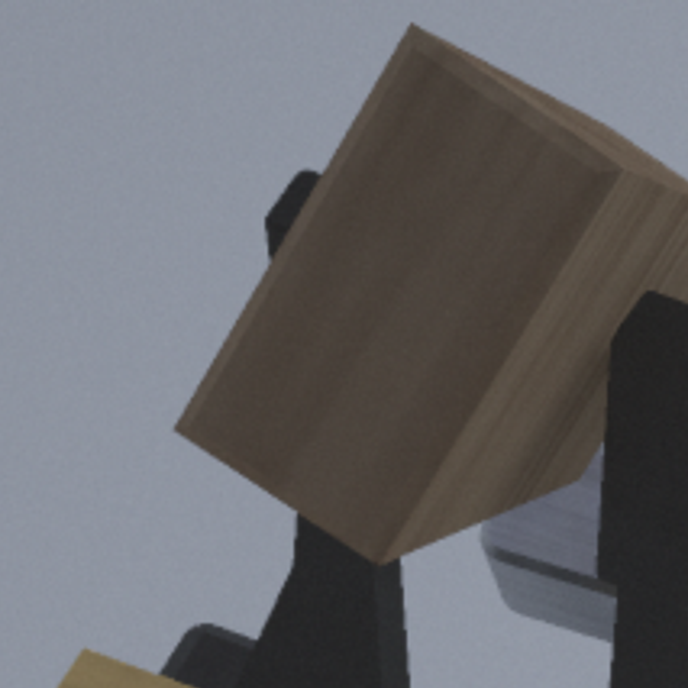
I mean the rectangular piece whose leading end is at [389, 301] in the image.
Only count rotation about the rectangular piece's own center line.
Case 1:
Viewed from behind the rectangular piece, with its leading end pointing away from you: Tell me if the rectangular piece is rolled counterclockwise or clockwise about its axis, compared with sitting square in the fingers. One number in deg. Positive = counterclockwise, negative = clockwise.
+15
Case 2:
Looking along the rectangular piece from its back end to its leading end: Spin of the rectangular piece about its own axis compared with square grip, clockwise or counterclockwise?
counterclockwise
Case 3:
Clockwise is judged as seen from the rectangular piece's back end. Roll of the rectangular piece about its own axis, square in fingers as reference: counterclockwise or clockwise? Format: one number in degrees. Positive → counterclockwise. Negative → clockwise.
+15
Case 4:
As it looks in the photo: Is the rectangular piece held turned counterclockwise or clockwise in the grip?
clockwise
